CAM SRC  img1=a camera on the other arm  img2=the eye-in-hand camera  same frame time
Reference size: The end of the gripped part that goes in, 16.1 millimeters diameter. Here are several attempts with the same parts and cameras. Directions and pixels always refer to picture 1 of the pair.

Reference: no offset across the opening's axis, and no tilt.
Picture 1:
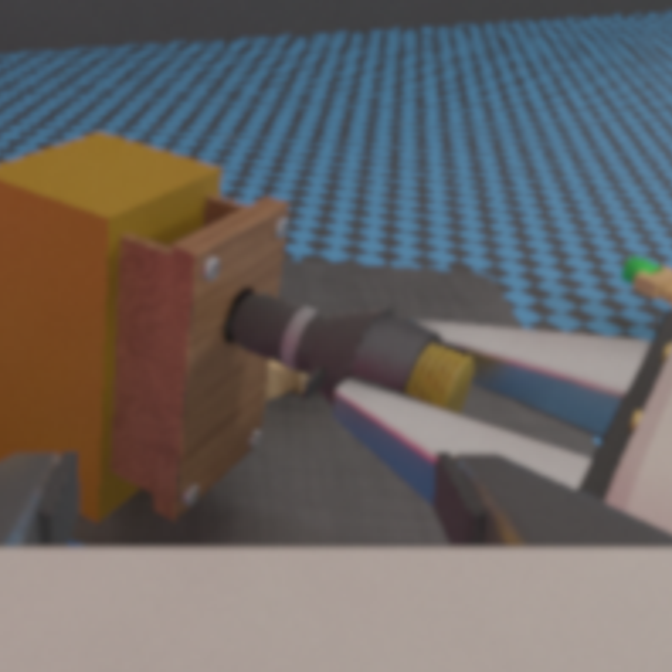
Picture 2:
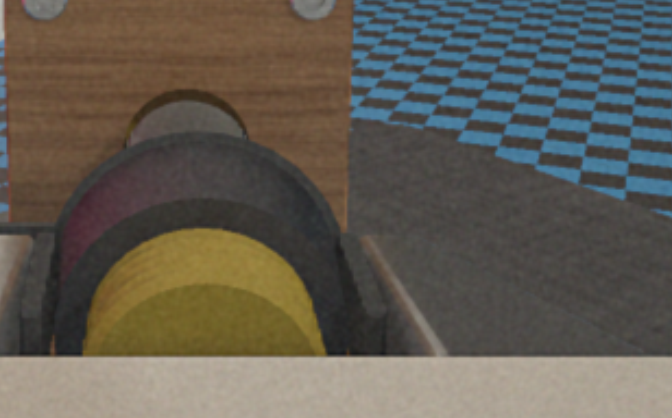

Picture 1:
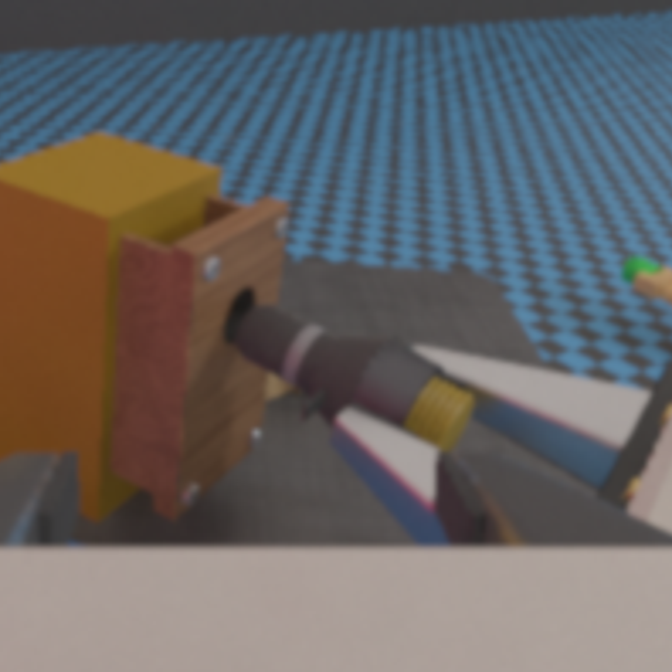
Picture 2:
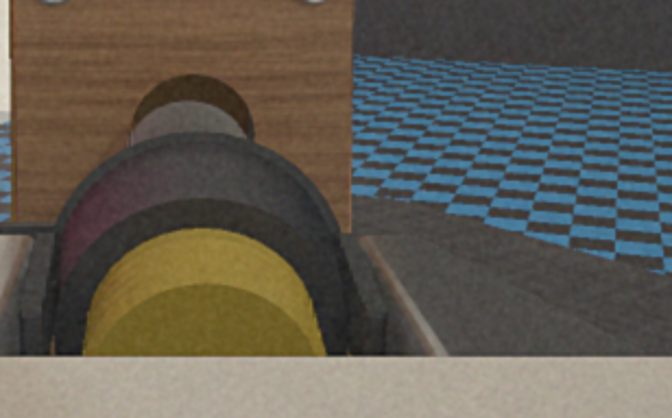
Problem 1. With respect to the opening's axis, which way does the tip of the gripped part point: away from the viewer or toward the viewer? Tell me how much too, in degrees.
Toward, 2 deg

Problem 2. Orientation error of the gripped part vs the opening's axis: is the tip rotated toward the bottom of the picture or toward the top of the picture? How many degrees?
Up, 6 deg

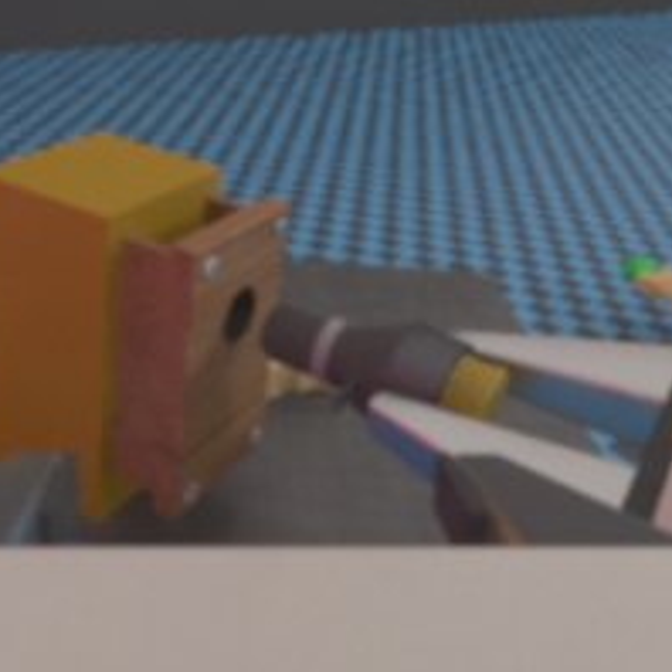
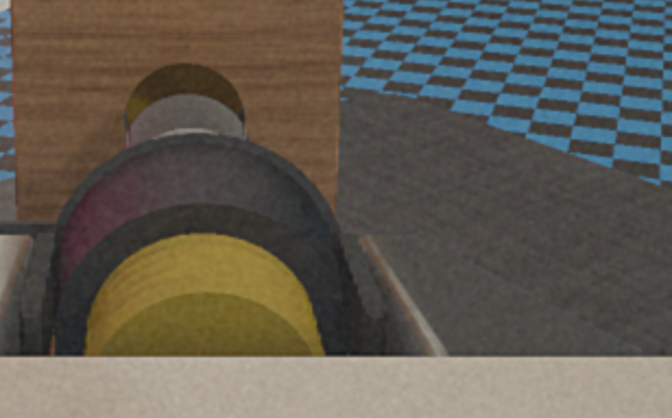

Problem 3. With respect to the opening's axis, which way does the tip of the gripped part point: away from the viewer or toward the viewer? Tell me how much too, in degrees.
0 deg

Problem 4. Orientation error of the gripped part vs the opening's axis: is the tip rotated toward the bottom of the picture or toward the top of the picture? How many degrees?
0 deg

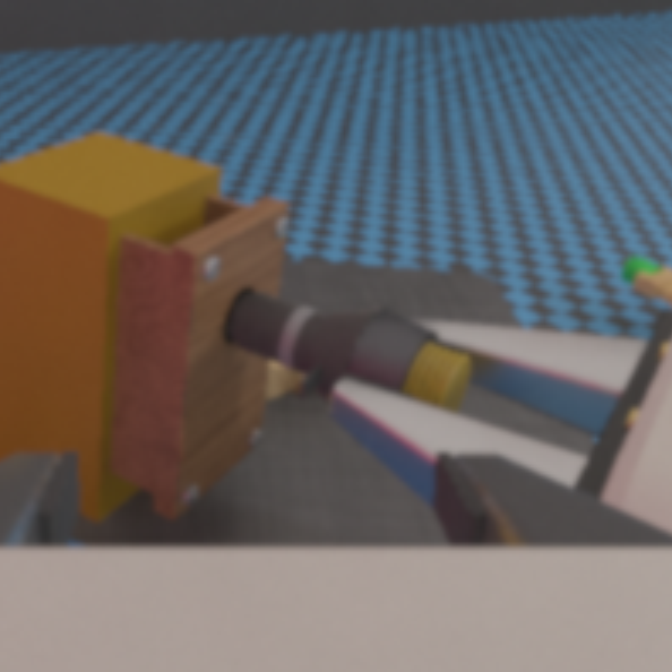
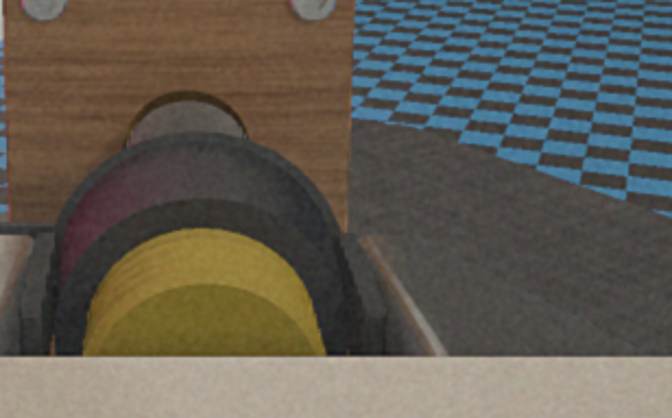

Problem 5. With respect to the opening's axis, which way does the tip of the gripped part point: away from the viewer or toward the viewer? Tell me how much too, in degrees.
0 deg

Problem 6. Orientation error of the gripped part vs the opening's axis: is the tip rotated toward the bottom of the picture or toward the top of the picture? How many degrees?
0 deg
